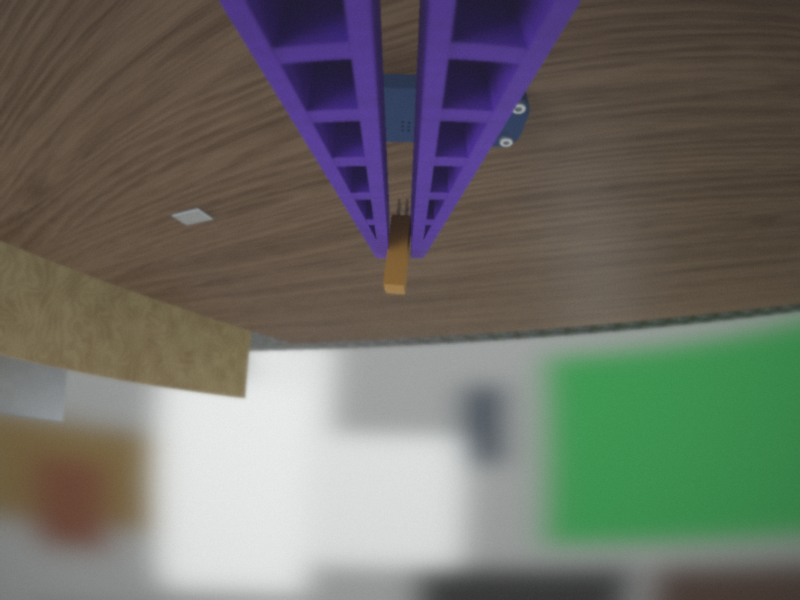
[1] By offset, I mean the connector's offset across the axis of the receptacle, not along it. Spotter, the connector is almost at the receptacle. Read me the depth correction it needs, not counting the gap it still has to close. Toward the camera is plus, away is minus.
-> -10 mm
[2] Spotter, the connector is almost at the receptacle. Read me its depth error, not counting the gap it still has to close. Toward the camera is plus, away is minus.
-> +10 mm
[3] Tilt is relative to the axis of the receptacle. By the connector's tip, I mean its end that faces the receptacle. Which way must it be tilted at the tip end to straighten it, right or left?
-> left
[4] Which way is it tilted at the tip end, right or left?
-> right
